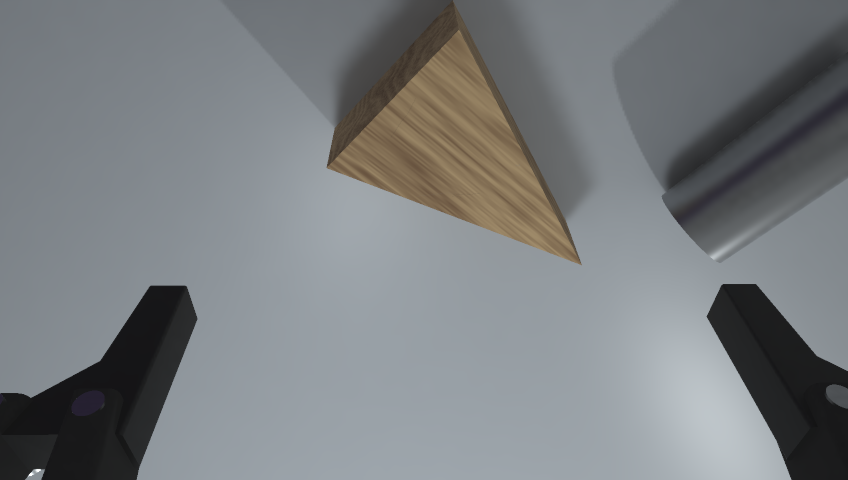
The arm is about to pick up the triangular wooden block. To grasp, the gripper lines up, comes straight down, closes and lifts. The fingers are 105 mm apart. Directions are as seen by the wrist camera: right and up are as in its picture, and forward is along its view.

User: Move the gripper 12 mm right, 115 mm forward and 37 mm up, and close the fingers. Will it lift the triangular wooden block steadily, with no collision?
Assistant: No

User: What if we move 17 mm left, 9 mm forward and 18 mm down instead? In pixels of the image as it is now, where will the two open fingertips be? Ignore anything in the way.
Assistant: [132, 383] and [617, 379]

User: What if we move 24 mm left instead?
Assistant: [72, 303] and [597, 301]

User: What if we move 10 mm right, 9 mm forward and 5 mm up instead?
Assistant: [255, 276] and [736, 275]
